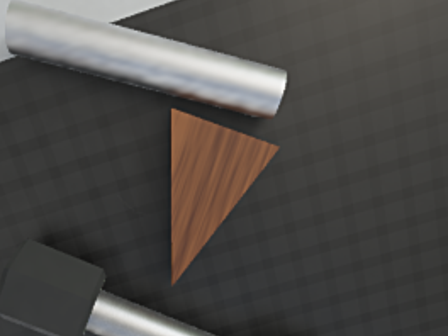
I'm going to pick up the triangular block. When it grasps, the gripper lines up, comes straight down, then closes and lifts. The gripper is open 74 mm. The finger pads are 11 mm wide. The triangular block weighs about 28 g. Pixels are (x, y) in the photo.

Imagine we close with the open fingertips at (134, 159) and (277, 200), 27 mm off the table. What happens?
The fingers miss it, and close on air.
